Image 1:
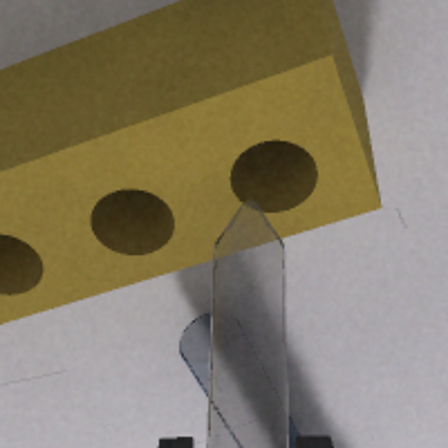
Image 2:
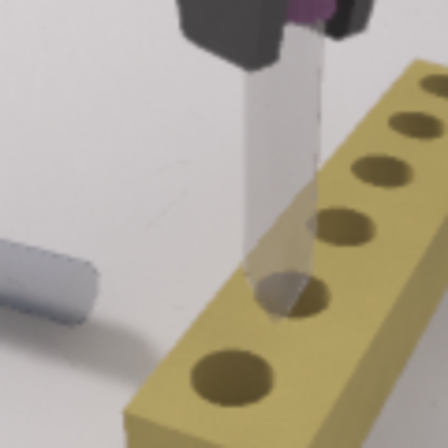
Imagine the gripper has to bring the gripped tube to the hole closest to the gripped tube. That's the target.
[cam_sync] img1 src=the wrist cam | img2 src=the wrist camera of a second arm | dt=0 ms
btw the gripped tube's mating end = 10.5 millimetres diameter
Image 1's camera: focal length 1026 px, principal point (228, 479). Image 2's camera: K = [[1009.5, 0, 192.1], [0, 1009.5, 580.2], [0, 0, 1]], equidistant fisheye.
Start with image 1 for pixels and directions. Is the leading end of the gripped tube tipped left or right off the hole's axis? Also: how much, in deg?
Right, 2°

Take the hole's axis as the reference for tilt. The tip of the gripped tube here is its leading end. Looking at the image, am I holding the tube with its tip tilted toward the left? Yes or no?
No

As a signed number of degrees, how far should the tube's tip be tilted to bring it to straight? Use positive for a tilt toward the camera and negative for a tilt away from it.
-3°

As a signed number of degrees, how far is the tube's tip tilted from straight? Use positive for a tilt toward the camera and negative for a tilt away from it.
+3°

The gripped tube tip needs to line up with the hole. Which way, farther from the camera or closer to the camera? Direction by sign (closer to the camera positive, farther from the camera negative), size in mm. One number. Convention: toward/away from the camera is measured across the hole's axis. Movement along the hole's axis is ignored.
-5

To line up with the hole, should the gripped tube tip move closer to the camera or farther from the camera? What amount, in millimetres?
Farther, 5 mm

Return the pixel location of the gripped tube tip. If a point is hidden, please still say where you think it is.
(249, 207)

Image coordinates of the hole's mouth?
(273, 177)

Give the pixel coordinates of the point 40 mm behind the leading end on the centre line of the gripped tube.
(247, 420)

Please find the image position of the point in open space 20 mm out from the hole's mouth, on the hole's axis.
(280, 261)

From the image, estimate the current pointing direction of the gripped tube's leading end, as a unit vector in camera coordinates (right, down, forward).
[0.02, -0.84, 0.54]

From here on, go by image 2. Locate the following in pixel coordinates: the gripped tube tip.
(276, 317)

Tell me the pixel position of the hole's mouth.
(232, 377)

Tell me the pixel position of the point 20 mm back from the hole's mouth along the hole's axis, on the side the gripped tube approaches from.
(233, 282)

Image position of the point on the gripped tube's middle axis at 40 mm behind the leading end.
(282, 81)

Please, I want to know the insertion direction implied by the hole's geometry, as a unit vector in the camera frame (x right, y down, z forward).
[0.02, 0.59, 0.81]

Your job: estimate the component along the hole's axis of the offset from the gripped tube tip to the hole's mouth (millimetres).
13 mm

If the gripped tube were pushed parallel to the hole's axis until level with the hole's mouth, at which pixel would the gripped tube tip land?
(273, 380)

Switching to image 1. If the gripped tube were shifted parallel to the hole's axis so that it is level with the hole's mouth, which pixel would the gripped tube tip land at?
(246, 151)

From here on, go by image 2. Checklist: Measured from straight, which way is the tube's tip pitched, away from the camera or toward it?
The tip is pitched 4° toward the camera.

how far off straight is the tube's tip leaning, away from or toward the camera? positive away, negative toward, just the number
-4°
